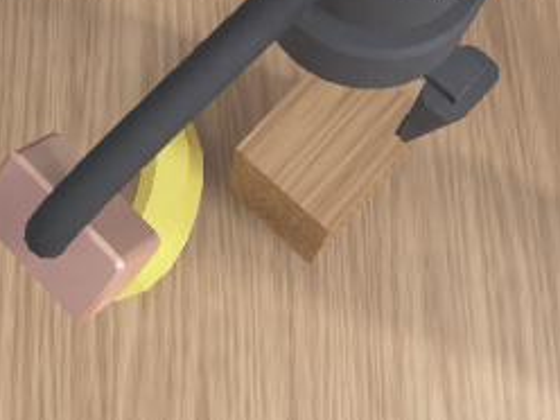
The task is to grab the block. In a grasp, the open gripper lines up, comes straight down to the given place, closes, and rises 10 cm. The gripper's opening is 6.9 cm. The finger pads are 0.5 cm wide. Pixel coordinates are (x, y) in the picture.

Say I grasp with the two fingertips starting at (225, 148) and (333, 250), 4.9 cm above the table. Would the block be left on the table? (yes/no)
no
